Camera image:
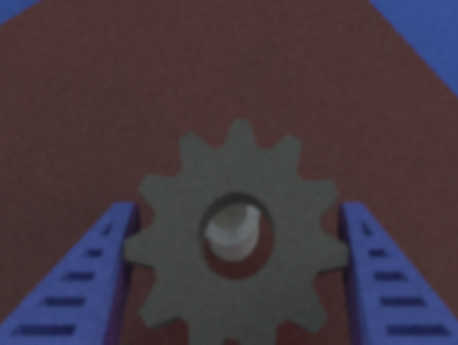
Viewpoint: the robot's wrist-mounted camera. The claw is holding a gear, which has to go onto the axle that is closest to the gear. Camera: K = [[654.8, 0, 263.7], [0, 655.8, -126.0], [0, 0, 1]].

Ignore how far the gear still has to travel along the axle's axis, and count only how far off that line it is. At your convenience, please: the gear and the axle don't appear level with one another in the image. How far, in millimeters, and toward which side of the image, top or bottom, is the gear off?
Toward the bottom, 5.6 mm
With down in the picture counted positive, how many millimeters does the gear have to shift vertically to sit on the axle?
-5.6 mm
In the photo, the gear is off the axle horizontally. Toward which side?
The right side
